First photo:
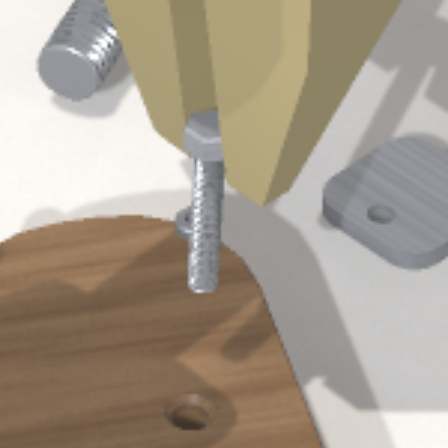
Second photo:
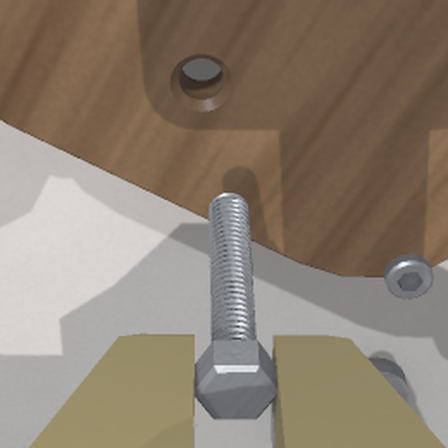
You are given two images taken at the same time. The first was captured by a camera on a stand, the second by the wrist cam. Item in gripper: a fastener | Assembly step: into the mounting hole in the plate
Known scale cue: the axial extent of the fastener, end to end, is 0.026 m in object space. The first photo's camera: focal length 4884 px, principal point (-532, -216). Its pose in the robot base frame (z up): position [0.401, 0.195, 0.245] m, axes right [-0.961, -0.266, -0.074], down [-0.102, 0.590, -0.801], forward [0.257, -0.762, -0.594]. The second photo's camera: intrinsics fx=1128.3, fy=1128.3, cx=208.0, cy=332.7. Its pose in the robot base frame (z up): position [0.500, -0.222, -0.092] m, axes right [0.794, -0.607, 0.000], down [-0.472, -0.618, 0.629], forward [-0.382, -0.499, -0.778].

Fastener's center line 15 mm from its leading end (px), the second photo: (232, 307)
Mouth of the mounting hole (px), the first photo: (190, 412)
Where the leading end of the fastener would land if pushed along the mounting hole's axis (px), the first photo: (200, 385)
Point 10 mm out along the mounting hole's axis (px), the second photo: (200, 128)
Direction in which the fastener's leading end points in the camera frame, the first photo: [0.04, 0.83, 0.56]
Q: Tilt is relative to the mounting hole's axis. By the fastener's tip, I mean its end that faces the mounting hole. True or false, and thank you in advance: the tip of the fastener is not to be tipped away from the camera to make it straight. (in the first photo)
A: False
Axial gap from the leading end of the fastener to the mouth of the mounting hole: 18 mm
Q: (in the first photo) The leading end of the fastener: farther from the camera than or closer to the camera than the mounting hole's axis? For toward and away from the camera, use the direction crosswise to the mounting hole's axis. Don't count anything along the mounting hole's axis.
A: Farther
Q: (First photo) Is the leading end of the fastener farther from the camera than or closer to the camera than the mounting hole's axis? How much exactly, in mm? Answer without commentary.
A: 5 mm farther
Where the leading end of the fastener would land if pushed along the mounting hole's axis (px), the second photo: (226, 120)
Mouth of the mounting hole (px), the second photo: (201, 83)
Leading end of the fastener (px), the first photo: (202, 284)
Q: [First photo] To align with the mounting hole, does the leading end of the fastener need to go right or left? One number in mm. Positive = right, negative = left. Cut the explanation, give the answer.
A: -1
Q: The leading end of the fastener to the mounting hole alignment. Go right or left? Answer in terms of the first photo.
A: Left
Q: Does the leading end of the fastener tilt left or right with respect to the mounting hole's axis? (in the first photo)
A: Left
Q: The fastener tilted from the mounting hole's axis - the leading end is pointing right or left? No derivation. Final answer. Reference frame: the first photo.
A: Left
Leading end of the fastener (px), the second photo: (228, 208)
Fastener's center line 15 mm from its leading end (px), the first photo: (207, 193)
